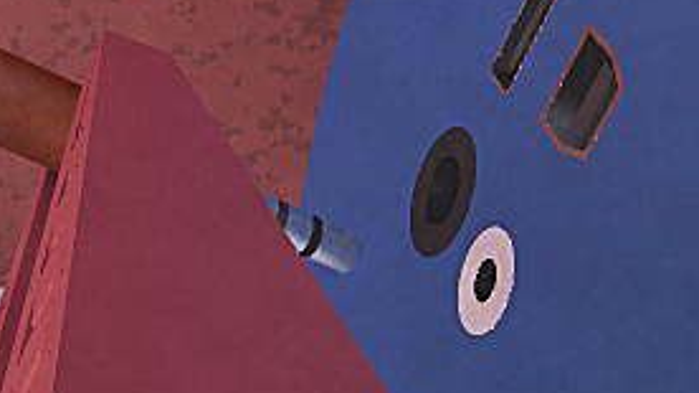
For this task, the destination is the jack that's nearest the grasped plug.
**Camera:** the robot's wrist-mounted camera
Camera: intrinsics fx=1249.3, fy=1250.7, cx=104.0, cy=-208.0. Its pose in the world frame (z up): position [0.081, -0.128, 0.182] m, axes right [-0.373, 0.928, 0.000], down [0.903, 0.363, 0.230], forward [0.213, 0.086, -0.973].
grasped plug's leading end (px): (353, 255)
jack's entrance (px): (485, 280)
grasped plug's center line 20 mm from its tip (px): (153, 166)
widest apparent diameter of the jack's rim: 45 px
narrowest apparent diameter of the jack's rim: 21 px
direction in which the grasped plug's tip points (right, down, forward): [0.88, 0.44, 0.16]
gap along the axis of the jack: 1.08 cm
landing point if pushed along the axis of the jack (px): (464, 296)
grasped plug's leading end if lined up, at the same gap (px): (372, 239)
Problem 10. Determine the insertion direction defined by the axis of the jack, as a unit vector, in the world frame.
[0.00, 1.00, 0.00]
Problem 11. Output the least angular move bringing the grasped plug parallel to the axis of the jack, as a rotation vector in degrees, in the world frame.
[3, 0, 6]
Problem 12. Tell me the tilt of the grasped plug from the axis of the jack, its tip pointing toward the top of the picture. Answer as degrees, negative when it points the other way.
-4
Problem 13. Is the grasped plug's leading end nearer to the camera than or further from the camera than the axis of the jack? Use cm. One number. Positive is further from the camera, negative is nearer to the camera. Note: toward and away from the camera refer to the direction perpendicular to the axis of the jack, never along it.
0.31
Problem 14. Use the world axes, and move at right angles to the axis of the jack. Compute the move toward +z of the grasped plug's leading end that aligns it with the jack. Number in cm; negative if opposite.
0.19
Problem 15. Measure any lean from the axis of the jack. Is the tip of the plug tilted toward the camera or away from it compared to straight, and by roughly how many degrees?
Away from the camera, 5°
